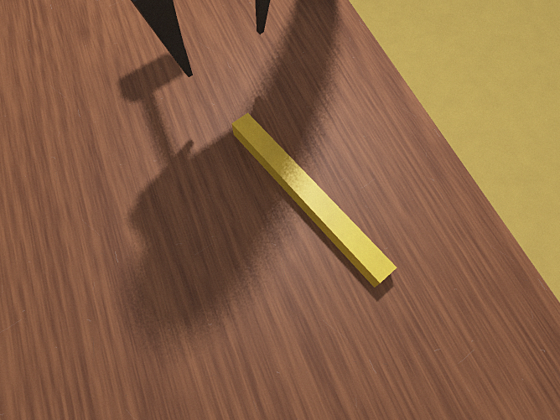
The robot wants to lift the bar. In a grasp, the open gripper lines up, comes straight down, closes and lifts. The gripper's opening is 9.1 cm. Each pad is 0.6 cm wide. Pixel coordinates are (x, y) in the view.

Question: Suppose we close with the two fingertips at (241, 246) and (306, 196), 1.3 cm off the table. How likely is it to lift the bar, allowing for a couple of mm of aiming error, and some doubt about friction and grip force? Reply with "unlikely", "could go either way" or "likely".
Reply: unlikely
